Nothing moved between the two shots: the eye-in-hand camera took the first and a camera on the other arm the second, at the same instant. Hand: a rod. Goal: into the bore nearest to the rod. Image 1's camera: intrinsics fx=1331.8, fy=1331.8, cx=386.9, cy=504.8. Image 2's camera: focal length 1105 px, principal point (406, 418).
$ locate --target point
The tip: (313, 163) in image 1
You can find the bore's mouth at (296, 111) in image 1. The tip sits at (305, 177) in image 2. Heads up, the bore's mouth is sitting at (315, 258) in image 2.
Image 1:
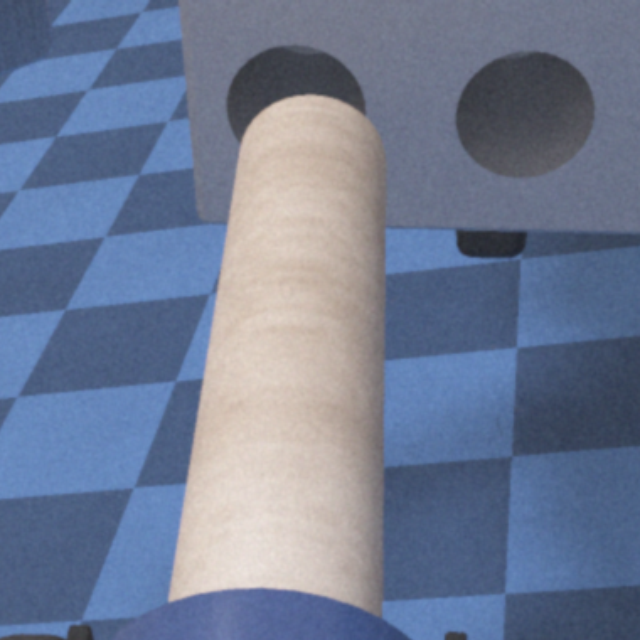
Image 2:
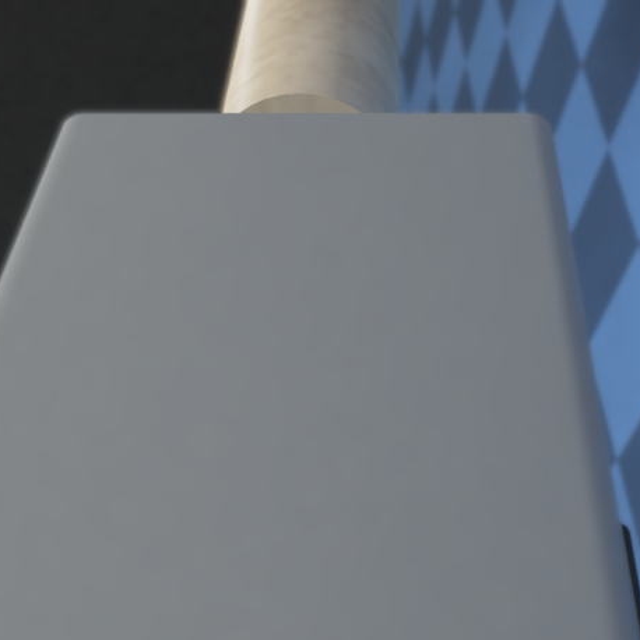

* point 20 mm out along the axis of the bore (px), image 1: (287, 197)
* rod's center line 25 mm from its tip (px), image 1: (302, 290)
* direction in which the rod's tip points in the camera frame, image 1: [0.00, -0.71, 0.71]
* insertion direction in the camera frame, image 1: [0.00, -0.71, 0.71]
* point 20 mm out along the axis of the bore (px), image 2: (328, 125)
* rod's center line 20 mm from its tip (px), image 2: (317, 69)
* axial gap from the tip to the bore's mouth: 16 mm
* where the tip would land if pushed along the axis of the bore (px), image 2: (293, 286)
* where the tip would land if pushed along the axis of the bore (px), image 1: (318, 96)
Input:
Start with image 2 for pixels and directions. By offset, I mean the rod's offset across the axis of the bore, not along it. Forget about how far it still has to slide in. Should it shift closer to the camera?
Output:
Yes
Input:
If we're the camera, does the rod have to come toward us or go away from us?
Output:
toward us
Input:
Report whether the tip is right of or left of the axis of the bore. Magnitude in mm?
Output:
2 mm left
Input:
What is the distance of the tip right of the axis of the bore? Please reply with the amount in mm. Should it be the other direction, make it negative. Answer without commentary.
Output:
-2
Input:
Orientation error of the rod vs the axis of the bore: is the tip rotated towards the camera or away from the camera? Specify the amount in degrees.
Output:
0.0°
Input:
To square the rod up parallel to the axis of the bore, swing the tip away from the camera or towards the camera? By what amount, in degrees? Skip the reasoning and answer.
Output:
0.0°
